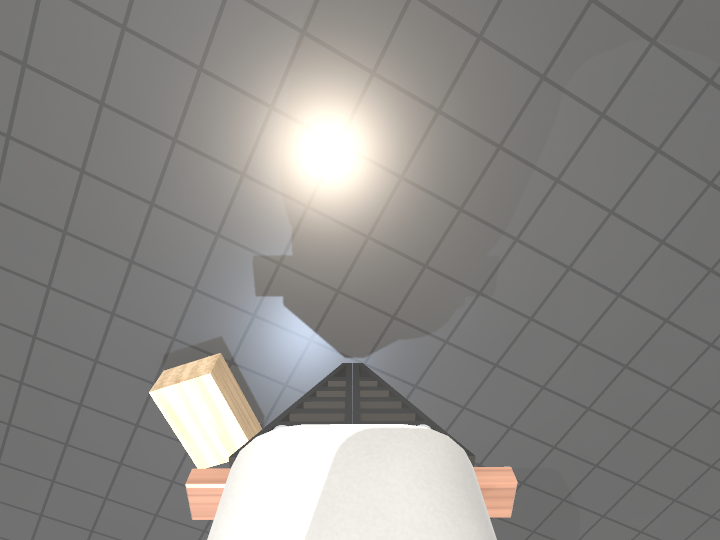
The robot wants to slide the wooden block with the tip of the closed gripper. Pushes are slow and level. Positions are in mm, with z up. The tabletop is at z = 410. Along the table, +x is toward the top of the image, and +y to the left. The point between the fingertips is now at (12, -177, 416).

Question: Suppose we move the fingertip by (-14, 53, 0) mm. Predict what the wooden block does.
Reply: It slides, and turns counterclockwise by about 20° (seen from above).

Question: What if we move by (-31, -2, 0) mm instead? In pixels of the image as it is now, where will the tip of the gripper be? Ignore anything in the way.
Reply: (358, 431)

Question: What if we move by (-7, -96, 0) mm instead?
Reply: (593, 381)
